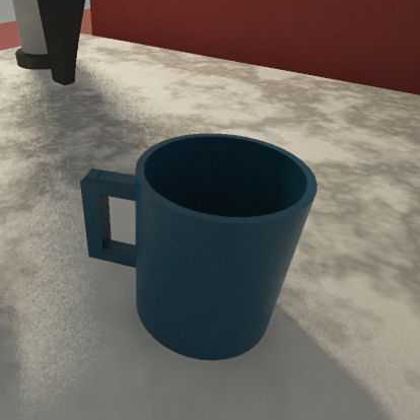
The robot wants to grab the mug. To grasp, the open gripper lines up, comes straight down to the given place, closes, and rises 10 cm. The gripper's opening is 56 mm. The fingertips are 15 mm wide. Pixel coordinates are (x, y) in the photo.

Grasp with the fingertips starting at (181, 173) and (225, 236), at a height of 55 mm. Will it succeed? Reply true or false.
true
